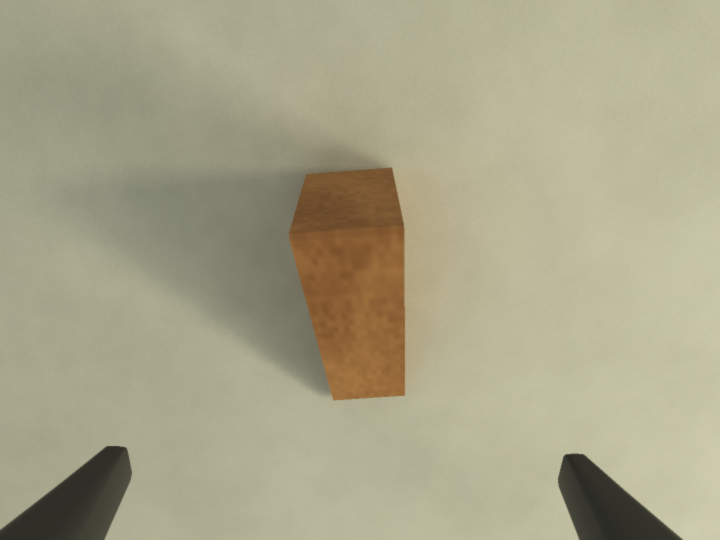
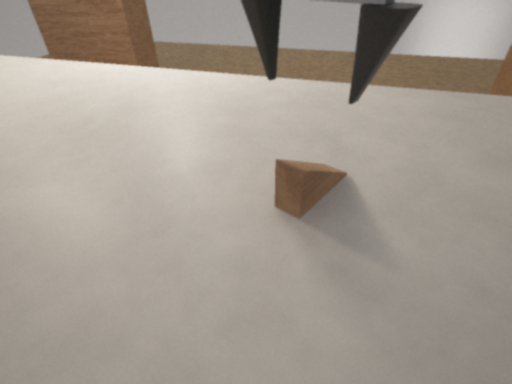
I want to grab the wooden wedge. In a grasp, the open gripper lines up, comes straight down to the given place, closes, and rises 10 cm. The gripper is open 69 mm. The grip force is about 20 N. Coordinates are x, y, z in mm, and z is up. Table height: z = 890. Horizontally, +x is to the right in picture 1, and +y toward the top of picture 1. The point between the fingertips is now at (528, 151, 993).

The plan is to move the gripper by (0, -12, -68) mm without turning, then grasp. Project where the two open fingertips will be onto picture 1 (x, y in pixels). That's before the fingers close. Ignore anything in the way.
(227, 310) and (474, 315)

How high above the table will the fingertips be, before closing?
35 mm

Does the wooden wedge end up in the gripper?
No.

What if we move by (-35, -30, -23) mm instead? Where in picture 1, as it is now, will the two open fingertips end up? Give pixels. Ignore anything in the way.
(34, 485) and (348, 490)

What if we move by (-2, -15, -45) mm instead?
(199, 368) and (481, 373)

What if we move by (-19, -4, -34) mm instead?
(101, 356) and (418, 362)
